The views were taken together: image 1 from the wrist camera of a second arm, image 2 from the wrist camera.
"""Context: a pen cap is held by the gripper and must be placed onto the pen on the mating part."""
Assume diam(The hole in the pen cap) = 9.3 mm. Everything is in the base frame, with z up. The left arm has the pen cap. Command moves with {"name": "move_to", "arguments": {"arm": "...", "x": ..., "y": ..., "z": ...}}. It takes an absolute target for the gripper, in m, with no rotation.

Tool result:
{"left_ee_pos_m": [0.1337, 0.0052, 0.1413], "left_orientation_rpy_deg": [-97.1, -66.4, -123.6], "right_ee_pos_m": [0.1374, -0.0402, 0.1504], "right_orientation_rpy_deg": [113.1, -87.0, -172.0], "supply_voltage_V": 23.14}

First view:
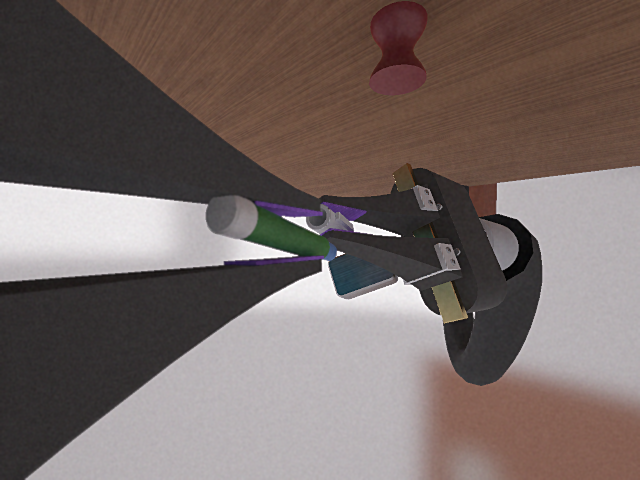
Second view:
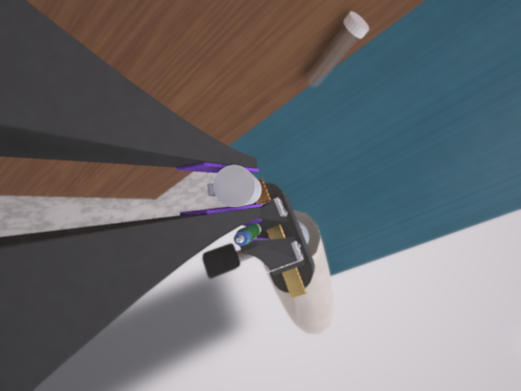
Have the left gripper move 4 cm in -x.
{"name": "move_to", "arguments": {"arm": "left", "x": 0.0937, "y": 0.0052, "z": 0.1413}}

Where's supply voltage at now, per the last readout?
23.14 V
